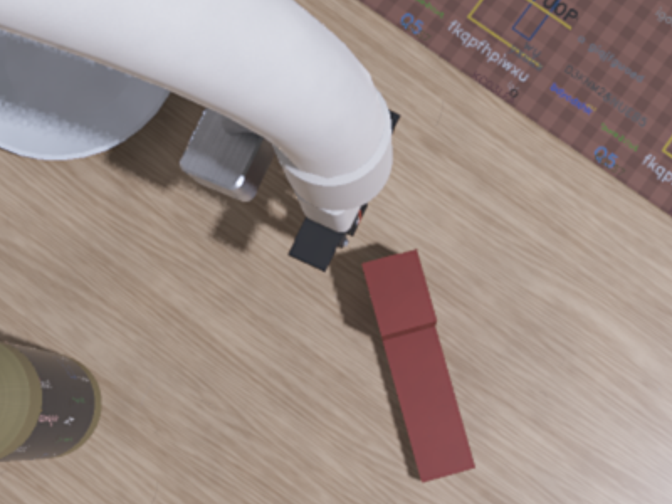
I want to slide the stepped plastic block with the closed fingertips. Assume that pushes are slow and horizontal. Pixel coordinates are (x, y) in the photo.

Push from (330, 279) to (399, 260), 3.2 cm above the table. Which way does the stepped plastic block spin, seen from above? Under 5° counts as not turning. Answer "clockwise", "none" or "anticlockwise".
clockwise
